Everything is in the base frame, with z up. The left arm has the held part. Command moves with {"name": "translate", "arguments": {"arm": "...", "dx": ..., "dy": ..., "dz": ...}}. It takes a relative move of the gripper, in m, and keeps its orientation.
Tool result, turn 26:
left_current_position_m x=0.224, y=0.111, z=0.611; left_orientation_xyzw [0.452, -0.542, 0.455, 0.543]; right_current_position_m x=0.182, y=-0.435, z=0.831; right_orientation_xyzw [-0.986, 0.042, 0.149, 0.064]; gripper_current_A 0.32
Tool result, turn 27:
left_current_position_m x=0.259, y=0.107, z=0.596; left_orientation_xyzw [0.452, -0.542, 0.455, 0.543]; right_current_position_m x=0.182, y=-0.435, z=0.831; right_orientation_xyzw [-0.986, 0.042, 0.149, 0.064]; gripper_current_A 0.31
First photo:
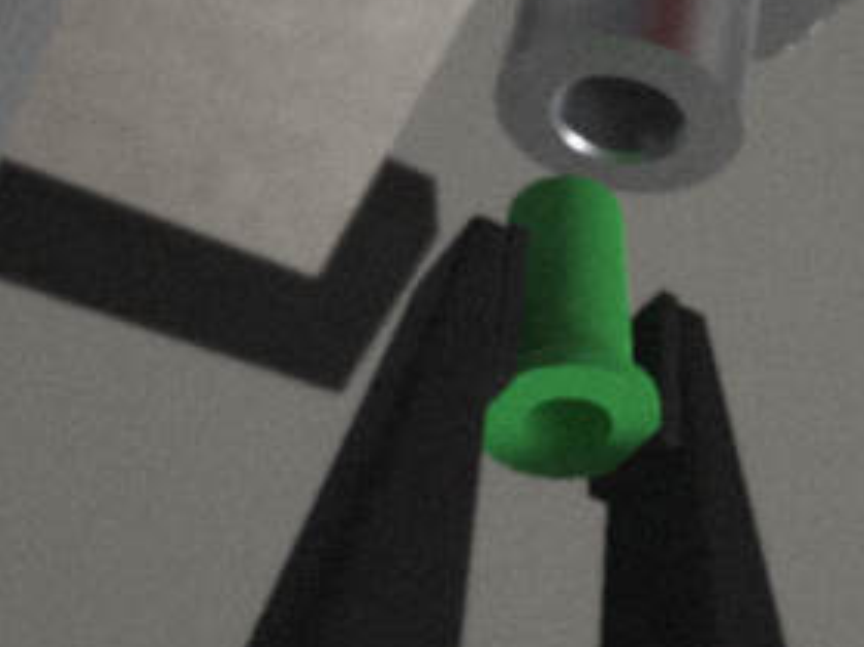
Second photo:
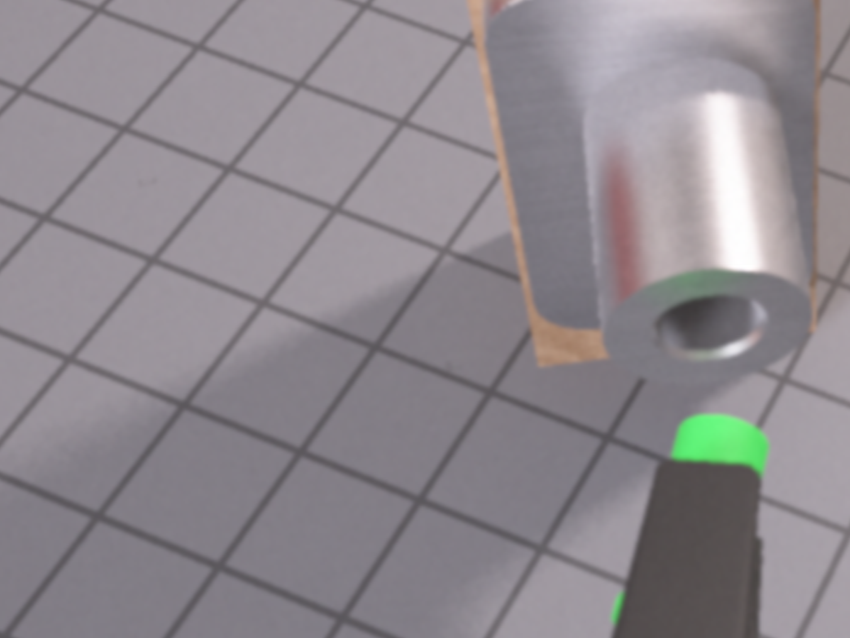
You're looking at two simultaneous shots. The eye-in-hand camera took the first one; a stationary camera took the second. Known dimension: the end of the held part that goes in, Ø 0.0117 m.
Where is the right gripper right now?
x=0.182, y=-0.435, z=0.831
